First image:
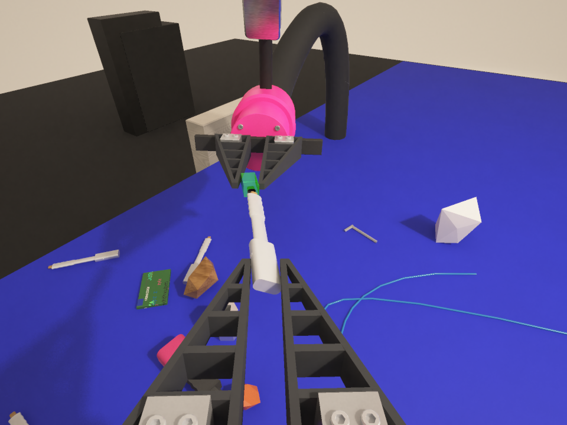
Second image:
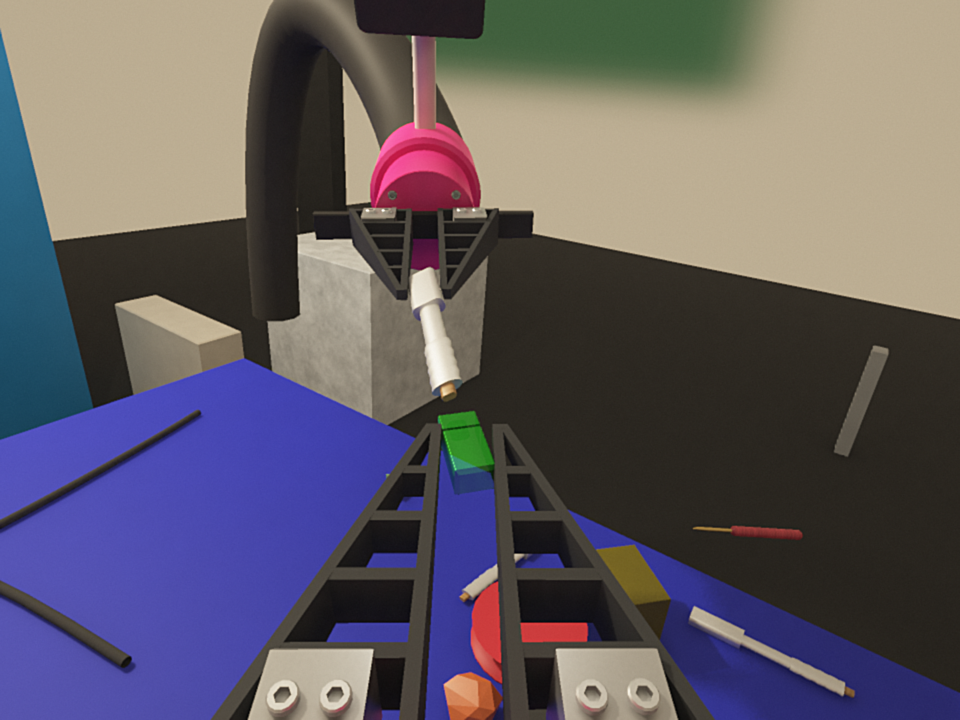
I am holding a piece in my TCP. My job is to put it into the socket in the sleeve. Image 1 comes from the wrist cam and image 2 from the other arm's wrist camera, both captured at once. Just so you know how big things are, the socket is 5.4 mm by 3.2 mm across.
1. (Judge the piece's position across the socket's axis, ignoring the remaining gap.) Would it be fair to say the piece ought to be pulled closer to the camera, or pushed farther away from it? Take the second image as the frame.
pushed

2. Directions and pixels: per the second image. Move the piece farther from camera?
Yes

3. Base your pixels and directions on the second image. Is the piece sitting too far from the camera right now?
No

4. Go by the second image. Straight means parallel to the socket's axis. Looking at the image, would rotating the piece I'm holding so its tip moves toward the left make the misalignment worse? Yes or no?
Yes

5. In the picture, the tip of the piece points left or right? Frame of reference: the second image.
left

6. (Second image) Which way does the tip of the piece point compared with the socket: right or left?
Left
